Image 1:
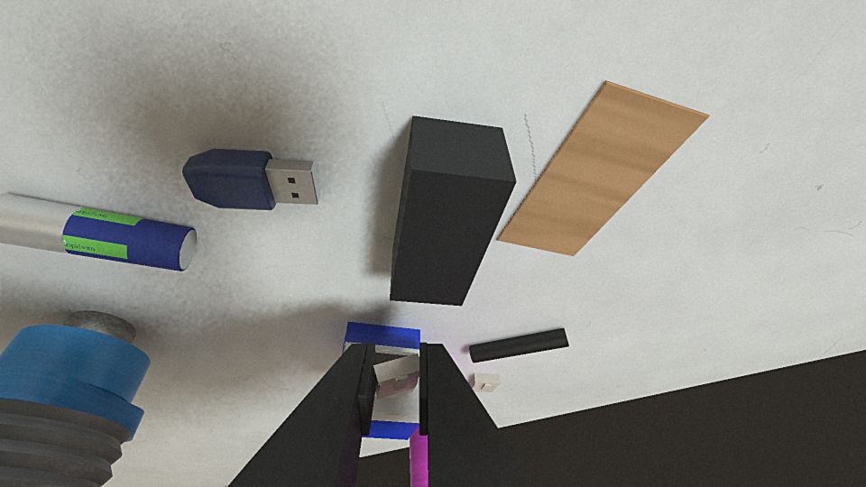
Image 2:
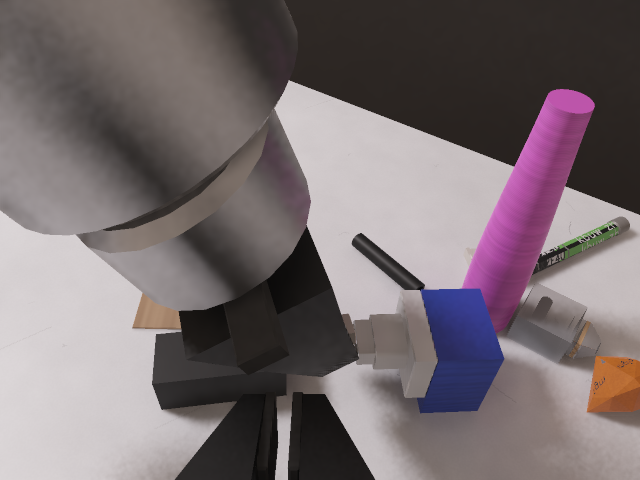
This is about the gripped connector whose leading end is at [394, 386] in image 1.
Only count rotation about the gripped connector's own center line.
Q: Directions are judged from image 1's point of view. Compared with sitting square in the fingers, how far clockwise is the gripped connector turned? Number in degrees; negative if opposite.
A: -20
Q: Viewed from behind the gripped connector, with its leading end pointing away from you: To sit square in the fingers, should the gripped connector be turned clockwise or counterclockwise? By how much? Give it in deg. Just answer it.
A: Clockwise, 20 degrees
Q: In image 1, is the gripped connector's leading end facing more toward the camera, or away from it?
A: Away
